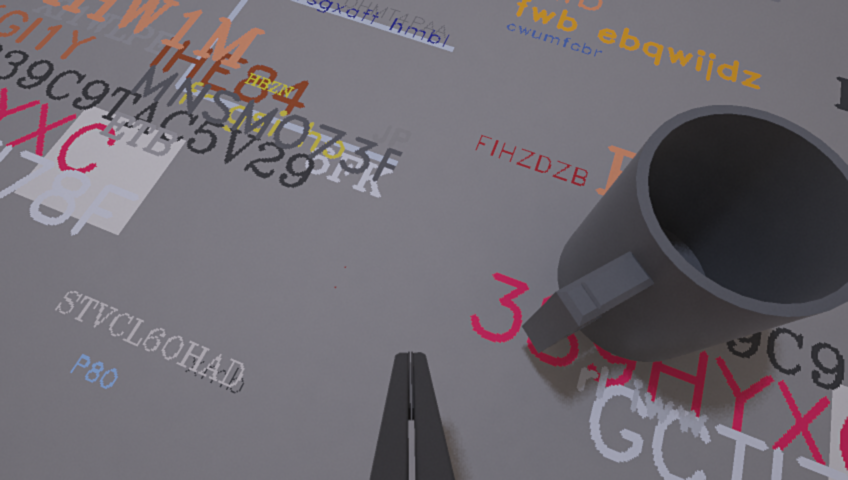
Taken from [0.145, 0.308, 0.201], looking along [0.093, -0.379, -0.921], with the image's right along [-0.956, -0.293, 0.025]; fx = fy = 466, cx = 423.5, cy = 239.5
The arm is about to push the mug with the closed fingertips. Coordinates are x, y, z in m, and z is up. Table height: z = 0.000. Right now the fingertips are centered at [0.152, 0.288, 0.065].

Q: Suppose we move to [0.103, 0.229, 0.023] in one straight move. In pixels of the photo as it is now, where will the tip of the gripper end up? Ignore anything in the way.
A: [568, 271]

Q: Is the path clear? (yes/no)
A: no

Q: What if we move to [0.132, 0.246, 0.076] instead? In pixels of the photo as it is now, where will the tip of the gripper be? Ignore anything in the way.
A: [518, 234]

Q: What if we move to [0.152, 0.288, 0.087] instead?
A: [410, 343]
